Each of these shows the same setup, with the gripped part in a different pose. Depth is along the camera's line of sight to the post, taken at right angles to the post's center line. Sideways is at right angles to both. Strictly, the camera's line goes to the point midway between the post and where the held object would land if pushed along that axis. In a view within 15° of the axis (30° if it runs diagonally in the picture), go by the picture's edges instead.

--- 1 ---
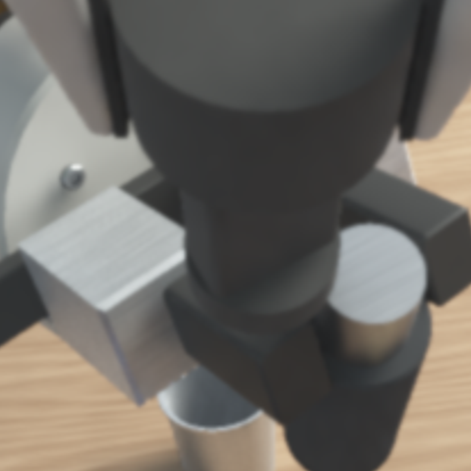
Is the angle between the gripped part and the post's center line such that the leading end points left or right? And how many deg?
0 degrees
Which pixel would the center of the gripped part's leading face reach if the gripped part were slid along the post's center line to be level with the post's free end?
(261, 272)
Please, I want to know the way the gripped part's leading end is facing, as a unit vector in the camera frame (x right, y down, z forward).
[-0.01, 0.48, 0.88]

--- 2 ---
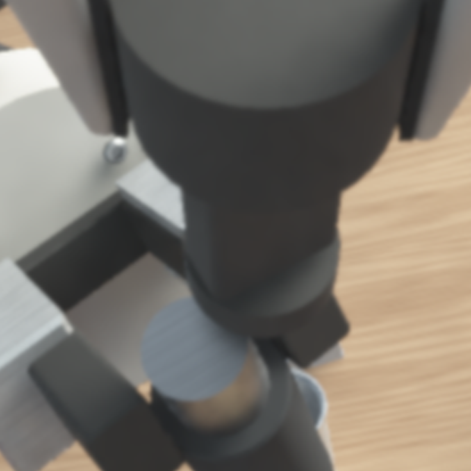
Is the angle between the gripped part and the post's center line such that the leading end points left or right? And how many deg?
9 degrees left
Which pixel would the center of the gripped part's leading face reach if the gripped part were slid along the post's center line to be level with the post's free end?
(263, 272)
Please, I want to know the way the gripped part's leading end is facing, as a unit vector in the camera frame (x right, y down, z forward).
[-0.01, 0.49, 0.87]

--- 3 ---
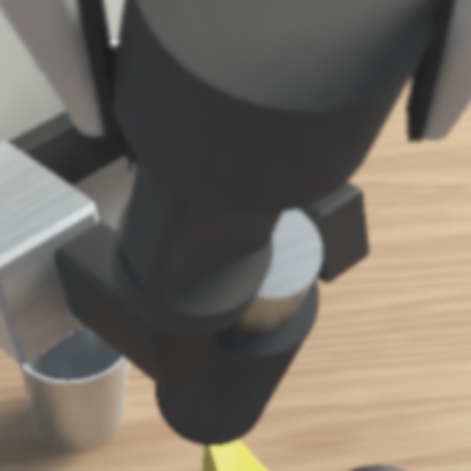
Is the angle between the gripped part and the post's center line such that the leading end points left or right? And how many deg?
2 degrees left
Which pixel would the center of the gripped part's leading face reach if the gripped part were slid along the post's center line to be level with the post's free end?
(185, 272)
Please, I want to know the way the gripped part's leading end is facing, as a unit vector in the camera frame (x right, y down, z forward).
[-0.19, 0.48, 0.86]

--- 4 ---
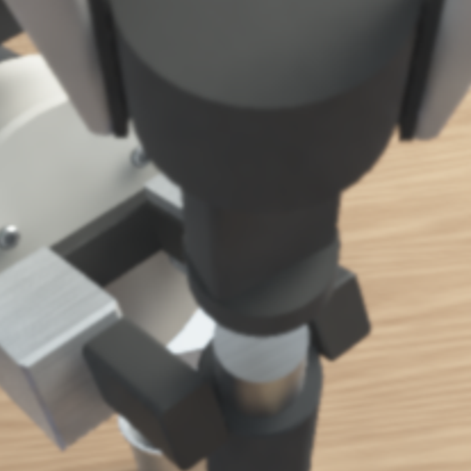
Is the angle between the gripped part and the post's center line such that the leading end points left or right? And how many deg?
0 degrees
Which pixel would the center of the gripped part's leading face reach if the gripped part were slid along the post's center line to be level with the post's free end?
(260, 336)
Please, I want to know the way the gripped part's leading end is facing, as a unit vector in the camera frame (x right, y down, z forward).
[-0.01, 0.49, 0.87]

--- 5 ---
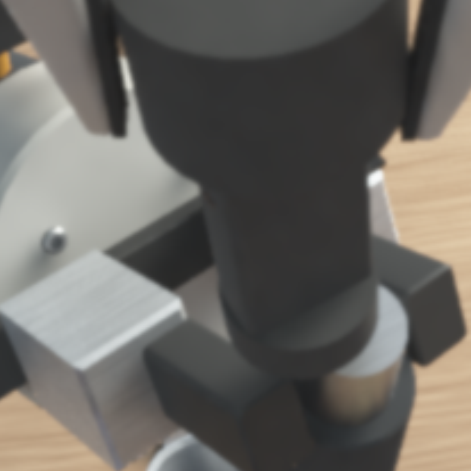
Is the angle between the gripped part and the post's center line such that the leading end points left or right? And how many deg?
6 degrees right
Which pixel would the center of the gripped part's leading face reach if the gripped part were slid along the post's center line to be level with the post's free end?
(300, 325)
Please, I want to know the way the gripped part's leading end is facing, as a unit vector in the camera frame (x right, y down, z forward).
[0.09, 0.62, 0.78]

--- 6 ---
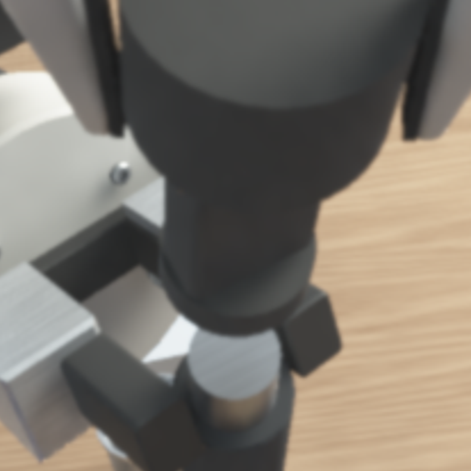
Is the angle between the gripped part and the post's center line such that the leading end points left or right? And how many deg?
3 degrees left
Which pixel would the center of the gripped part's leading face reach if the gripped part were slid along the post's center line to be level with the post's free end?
(234, 352)
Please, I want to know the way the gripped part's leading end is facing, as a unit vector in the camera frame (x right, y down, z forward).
[-0.07, 0.49, 0.87]

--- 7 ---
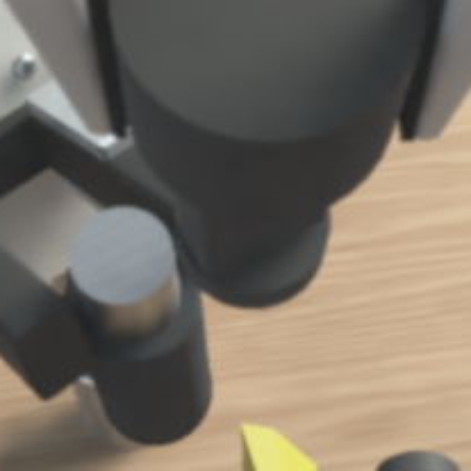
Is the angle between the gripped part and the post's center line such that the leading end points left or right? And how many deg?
1 degree left
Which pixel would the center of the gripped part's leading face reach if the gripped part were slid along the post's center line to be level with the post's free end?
(251, 255)
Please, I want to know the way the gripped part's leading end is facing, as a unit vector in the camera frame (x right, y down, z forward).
[-0.03, 0.39, 0.92]

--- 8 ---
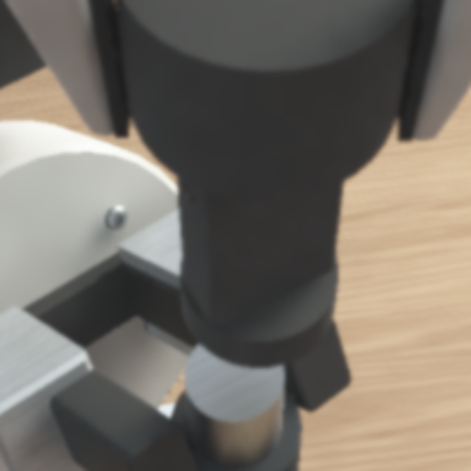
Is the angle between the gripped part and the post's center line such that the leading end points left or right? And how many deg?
0 degrees
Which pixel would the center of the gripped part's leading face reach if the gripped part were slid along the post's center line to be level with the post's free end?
(257, 374)
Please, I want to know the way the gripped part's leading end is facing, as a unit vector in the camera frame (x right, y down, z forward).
[-0.01, 0.59, 0.81]
